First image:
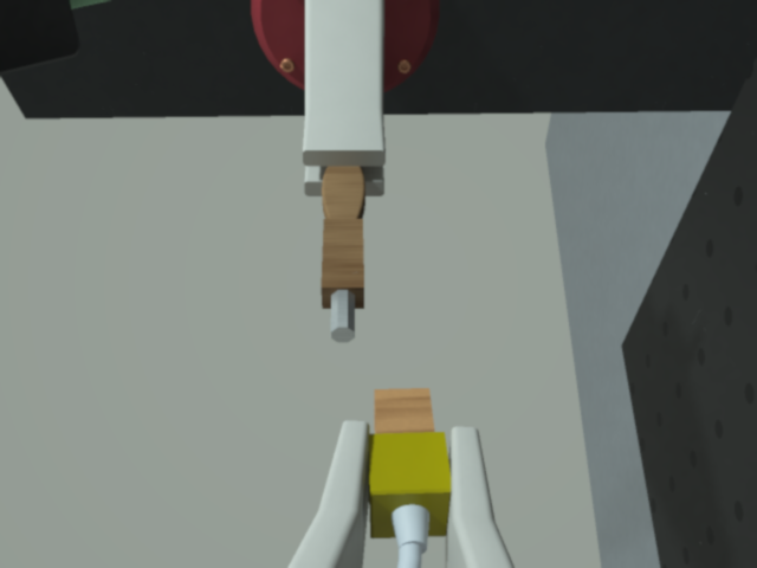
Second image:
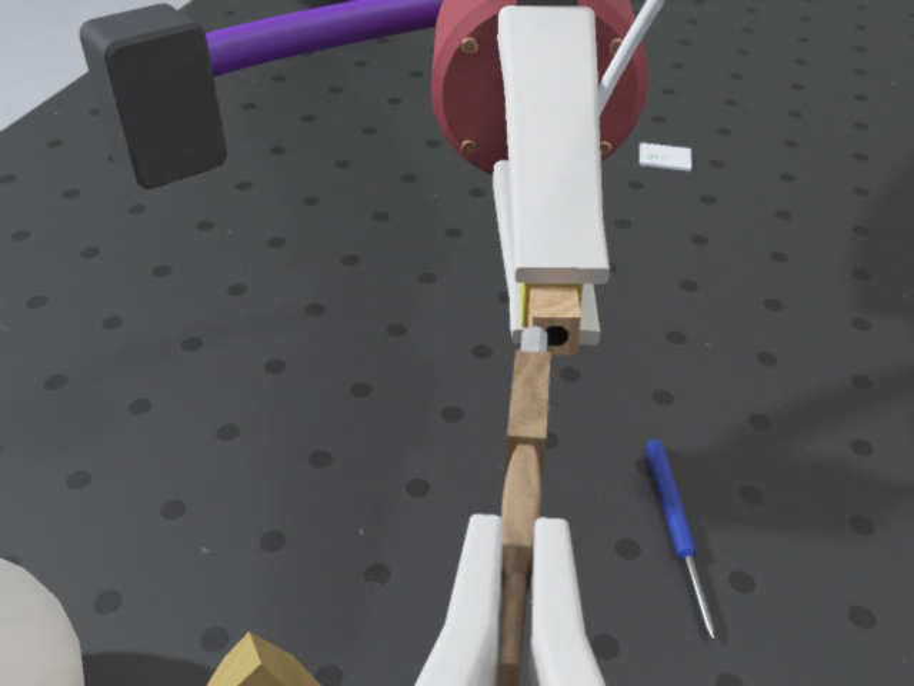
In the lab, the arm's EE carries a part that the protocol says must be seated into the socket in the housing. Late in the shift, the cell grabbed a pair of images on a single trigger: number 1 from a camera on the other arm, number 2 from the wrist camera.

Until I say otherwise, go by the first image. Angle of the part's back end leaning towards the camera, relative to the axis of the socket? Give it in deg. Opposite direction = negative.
5
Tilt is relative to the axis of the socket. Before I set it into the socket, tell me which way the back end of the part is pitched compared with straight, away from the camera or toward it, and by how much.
Toward the camera by 5°
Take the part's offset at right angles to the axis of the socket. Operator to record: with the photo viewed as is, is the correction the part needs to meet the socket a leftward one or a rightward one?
Rightward
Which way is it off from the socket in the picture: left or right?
Left
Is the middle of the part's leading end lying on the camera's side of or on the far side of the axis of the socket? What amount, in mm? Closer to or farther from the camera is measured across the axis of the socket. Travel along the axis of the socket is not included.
Camera's side, 6.1 mm
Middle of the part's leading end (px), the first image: [342, 335]
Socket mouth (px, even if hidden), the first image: [401, 407]
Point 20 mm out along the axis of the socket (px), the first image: [395, 336]
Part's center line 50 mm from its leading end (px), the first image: [343, 186]
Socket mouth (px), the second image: [555, 336]
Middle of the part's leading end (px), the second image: [534, 336]
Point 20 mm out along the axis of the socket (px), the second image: [562, 397]
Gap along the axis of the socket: 14.5 mm
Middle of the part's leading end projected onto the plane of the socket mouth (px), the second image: [531, 294]
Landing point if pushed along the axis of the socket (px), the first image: [342, 387]
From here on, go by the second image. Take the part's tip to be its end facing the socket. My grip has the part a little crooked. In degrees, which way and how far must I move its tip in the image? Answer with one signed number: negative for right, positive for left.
5°
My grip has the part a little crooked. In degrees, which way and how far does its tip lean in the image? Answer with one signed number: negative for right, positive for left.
-5°
